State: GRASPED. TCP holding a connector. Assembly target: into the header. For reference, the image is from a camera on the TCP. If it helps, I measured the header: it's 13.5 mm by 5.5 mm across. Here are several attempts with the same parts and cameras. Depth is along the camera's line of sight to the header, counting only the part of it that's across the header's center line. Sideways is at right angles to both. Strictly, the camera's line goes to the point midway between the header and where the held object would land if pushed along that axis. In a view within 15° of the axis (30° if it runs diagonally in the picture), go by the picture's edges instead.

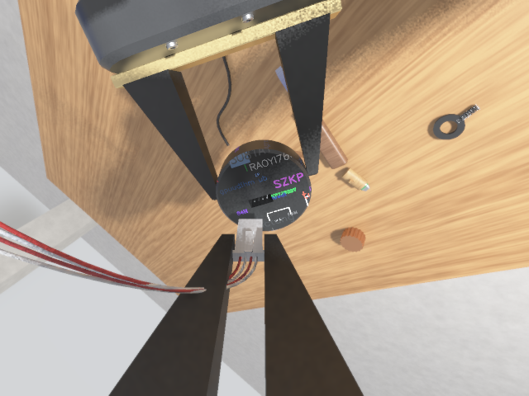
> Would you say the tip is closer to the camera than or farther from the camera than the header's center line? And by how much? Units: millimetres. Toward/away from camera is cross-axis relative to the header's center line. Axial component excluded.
Farther, 7.4 mm
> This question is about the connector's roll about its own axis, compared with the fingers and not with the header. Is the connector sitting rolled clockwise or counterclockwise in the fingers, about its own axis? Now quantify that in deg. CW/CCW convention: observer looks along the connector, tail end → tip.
0°
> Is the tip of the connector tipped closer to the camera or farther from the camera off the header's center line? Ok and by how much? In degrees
0°

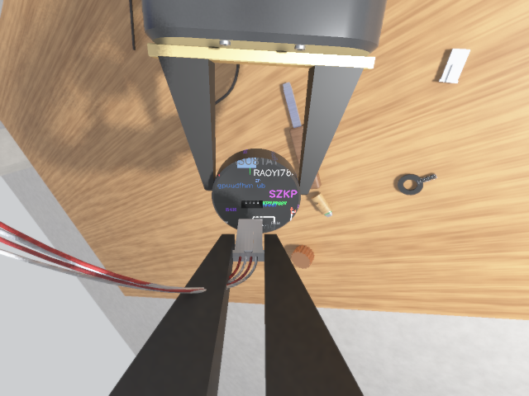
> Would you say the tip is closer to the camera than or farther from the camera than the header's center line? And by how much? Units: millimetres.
0.0 mm
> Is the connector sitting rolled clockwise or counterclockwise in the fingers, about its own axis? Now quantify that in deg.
0°
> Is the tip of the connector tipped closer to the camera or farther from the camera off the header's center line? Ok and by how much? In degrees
0°

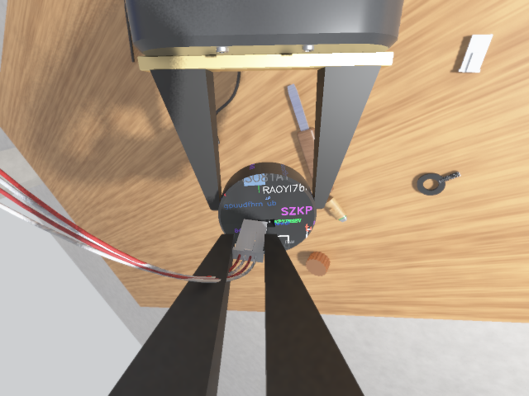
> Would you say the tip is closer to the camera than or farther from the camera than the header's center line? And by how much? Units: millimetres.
Closer, 0.4 mm
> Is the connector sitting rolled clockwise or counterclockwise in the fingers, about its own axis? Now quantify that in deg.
Clockwise, 5°
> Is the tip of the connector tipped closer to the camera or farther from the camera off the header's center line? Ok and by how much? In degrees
Farther, 3°

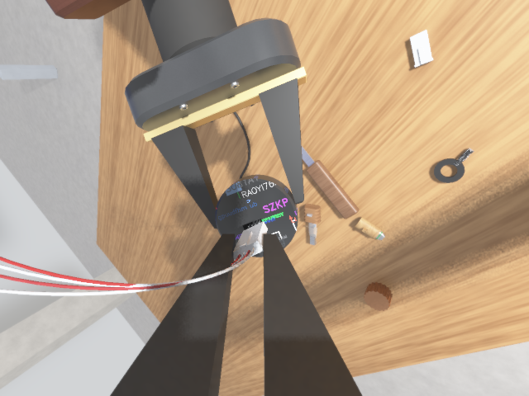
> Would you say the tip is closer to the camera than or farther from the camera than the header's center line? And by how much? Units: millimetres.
Closer, 8.0 mm
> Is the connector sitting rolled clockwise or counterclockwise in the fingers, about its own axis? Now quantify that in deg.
Counterclockwise, 29°
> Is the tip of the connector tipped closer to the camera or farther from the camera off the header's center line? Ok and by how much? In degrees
0°

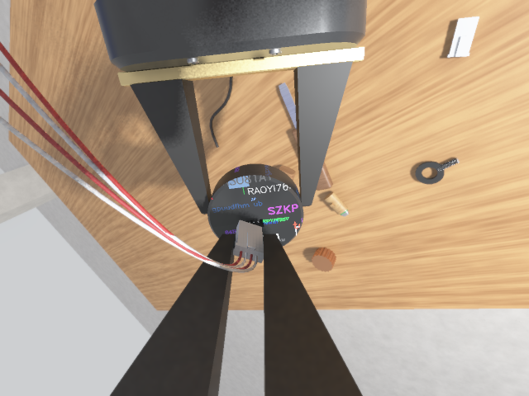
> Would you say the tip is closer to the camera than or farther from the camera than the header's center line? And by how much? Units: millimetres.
Closer, 1.1 mm
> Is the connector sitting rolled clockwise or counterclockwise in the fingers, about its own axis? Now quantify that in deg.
Clockwise, 21°
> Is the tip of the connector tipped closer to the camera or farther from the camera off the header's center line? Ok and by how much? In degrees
Farther, 10°
